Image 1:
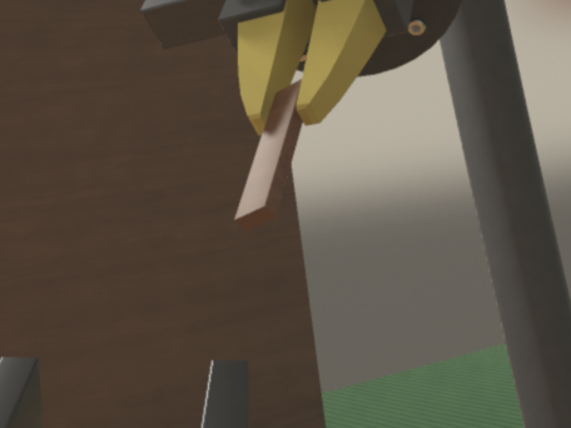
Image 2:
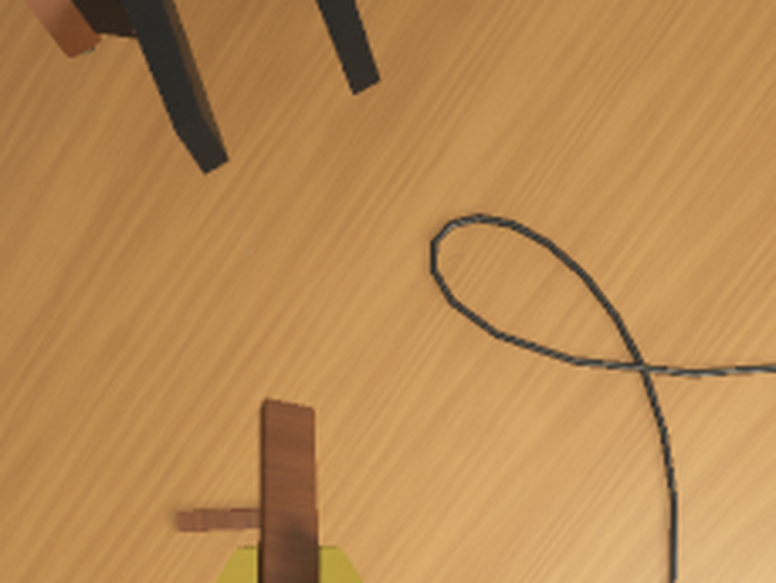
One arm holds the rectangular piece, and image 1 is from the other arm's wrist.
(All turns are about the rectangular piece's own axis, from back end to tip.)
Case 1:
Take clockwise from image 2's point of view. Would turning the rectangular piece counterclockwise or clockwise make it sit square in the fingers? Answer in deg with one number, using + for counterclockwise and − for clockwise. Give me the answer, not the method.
16
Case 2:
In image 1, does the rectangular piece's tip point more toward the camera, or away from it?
toward
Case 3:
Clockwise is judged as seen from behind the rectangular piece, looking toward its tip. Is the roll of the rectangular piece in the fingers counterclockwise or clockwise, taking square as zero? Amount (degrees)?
clockwise, 16°
